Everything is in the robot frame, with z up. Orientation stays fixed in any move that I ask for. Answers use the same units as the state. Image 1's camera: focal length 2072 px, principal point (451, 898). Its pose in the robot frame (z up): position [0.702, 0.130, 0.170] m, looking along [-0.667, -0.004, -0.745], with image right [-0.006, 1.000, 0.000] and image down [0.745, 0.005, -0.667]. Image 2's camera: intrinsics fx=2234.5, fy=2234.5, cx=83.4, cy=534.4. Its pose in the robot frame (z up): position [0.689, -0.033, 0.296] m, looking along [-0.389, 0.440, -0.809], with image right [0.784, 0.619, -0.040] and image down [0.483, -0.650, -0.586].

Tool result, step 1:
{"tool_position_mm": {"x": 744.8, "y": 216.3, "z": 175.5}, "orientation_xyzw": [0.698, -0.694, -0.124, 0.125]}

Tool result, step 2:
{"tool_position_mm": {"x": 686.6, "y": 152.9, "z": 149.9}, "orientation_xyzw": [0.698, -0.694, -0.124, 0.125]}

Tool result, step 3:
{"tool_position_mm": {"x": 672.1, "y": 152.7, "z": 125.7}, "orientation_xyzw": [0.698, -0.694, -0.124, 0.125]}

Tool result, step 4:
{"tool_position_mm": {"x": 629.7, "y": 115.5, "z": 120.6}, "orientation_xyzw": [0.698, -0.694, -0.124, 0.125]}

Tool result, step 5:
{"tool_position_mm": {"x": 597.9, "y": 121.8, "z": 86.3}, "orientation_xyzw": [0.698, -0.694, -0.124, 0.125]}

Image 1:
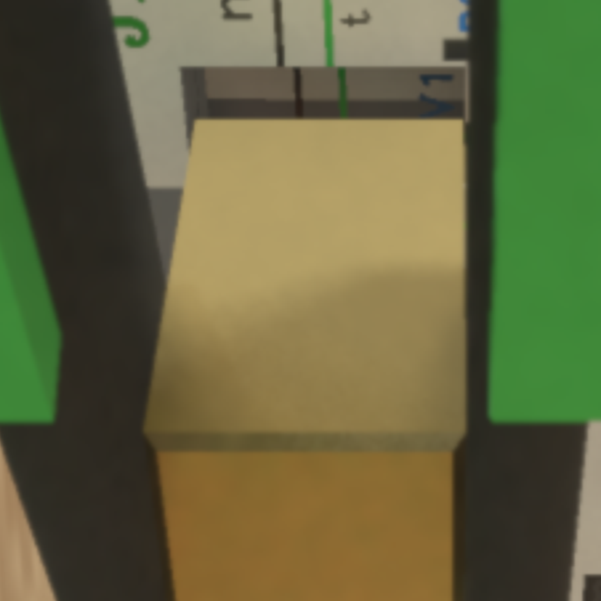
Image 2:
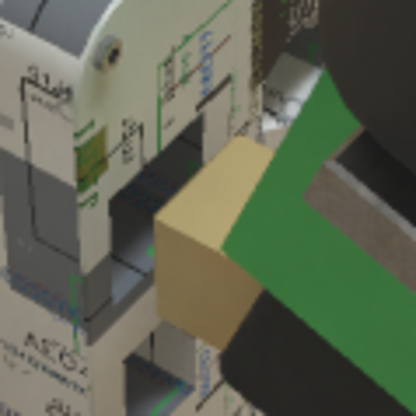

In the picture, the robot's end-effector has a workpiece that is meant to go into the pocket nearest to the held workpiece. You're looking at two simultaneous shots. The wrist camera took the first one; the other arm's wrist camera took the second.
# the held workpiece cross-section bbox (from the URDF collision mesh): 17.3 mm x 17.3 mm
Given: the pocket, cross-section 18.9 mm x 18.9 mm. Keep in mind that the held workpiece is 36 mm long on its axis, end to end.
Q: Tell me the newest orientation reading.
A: [0.698, -0.694, -0.124, 0.125]

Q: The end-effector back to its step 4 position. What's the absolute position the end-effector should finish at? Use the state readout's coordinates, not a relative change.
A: {"x": 629.7, "y": 115.5, "z": 120.6}

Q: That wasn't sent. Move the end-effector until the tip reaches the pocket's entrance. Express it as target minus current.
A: {"x": -4.9, "y": -0.7, "z": 0.0}

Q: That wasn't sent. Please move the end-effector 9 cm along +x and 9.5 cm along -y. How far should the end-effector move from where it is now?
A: {"x": 90.0, "y": -95.0, "z": 0.0}
